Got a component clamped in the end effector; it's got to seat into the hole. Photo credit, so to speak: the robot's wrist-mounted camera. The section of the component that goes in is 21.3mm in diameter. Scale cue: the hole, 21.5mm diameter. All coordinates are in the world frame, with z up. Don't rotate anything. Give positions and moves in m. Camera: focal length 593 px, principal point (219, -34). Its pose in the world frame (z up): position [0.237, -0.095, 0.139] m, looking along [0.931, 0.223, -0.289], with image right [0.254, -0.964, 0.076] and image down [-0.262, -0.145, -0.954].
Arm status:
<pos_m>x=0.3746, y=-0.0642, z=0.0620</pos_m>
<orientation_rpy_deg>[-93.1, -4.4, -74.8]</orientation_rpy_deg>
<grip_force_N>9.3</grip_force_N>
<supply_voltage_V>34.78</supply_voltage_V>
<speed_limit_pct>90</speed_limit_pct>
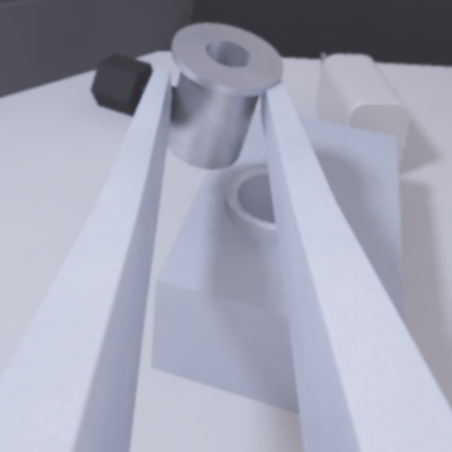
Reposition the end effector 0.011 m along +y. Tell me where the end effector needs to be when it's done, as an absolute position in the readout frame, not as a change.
x=0.3746, y=-0.0532, z=0.0620
